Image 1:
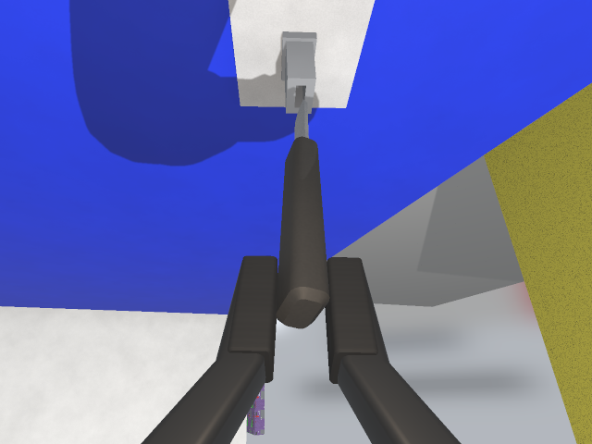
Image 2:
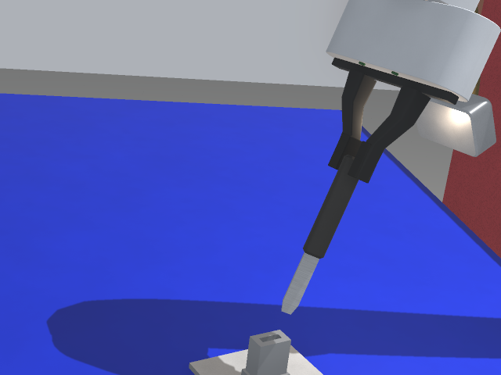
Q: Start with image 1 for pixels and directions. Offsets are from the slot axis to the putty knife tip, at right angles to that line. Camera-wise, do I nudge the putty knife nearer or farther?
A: farther
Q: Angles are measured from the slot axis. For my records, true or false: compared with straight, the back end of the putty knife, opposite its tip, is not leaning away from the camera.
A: True
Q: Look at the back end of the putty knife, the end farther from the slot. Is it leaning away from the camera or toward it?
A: Toward it
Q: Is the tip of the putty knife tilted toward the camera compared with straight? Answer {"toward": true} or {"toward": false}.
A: {"toward": false}
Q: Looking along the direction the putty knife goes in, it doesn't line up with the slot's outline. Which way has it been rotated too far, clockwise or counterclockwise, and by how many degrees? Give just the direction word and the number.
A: clockwise 18
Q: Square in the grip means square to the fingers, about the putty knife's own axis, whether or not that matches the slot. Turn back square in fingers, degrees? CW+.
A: -20°
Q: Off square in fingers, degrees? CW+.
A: +20°
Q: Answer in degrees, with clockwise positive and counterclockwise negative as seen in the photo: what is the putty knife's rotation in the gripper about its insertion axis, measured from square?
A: +20°
